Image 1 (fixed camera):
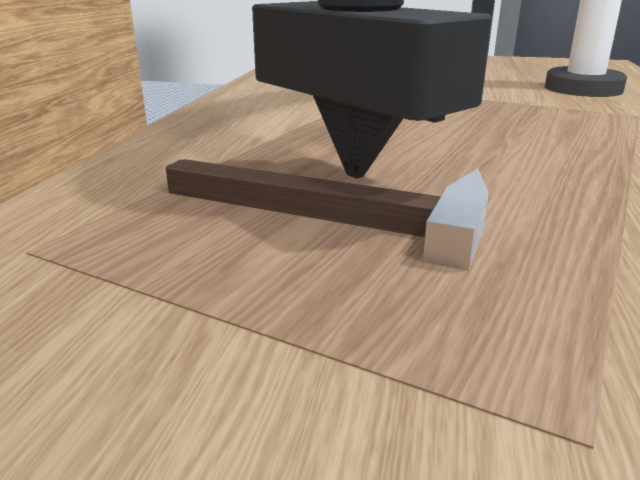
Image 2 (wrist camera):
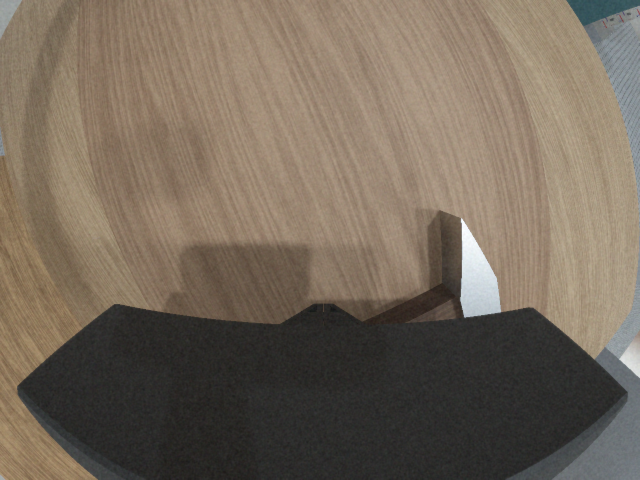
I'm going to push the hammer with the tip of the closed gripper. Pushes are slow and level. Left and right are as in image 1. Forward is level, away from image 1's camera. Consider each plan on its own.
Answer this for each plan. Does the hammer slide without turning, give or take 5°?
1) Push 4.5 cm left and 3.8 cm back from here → No.
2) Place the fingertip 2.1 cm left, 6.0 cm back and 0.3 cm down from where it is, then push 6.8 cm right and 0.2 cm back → No.
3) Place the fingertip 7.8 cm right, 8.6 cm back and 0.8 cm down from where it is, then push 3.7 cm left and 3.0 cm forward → Yes.
